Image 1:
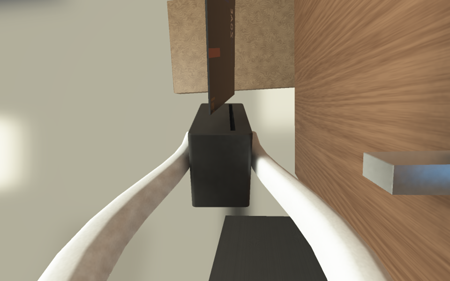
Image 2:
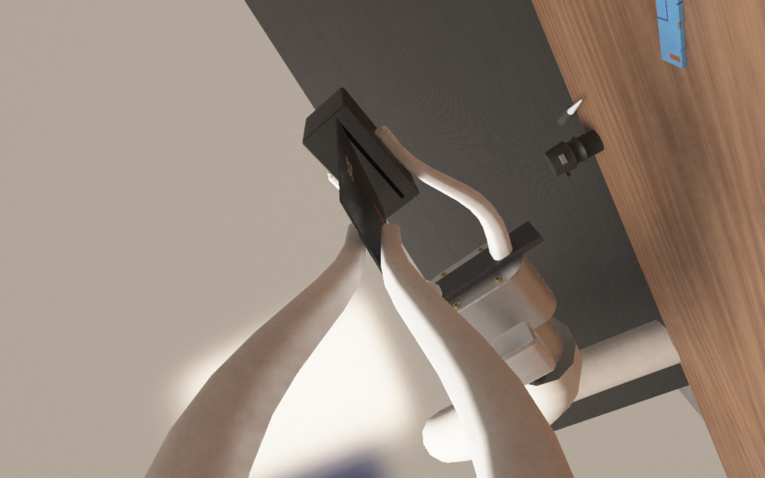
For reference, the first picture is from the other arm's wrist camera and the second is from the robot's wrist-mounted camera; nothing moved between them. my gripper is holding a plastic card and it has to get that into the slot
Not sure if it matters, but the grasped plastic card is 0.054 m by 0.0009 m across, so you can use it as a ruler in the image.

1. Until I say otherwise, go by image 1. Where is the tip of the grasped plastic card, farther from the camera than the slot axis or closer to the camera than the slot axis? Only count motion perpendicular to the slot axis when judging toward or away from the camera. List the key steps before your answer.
Image 1: tip at (223, 103), slot at (231, 114)
Image 2: tip at (360, 164), slot at (372, 161)
Let g be the gap along the axis, d the offset away from image 1's camera, and s the offset to the right in image 1
s ≈ -4.4 mm
In image 1 it looks 6.7 mm out along the axis: 0.97 g + 0.26 d = 6.7
In image 2 it looks 0.0 mm out along the axis: 0.38 g - 0.84 d - 0.39 s = 0.0
Solving: g = 5.7 mm, d = 4.6 mm
=> Farther
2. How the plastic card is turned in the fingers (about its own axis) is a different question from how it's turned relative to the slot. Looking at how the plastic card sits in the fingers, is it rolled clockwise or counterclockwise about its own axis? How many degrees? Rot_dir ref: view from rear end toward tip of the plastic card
25° counterclockwise
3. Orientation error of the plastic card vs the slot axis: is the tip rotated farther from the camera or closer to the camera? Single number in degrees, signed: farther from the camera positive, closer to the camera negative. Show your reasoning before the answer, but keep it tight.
If it were straight, the plastic card would be seen about 78° from end-on
It's seen about 77° from end-on
Its rear end leans 78 - 77 = 1° closer to the camera, so its tip points farther from the camera
=> 1
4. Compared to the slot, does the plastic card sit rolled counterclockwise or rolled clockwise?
Clockwise
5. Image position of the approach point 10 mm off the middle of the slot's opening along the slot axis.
(231, 97)
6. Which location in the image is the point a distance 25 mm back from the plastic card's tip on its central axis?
(223, 57)
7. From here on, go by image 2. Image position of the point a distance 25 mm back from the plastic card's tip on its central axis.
(364, 186)
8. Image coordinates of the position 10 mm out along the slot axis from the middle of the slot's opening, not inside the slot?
(373, 169)
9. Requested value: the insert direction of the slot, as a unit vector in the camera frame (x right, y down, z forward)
[-0.12, -0.54, 0.83]
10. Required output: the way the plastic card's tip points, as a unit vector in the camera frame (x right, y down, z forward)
[-0.12, -0.55, 0.83]
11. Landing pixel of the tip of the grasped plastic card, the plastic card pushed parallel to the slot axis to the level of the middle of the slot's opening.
(359, 160)
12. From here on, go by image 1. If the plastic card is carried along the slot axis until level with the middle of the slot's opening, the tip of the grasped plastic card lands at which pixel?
(223, 112)
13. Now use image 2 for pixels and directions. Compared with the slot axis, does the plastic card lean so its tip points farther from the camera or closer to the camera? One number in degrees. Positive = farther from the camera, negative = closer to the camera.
0
